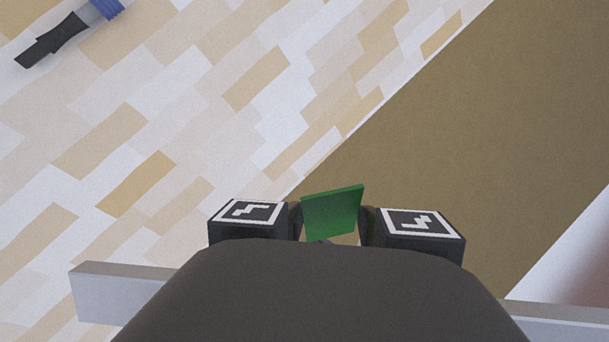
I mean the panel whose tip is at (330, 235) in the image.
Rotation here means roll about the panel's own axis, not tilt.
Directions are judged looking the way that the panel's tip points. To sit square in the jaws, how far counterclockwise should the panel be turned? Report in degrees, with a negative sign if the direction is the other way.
-18
